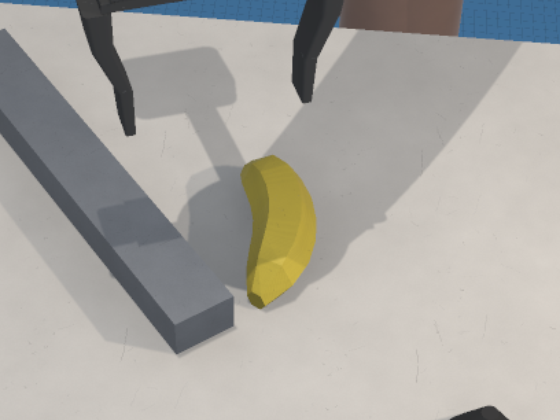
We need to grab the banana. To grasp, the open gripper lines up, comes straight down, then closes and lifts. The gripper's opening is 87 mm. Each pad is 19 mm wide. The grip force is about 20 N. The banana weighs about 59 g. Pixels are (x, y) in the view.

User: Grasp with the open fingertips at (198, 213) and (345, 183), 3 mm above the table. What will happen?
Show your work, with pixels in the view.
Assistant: Way in: clear.
The fingers overlap it by 26 mm from their tips.
Width at the pads: 33 mm
Once gripped, the pads press on it head-on.
Weight: about 59 g
Center of mass: (277, 220), 27 mm horizontally from the middle of where it's gripped
The pads can hold that.
Answer: It's held firmly, and lifts cleanly.
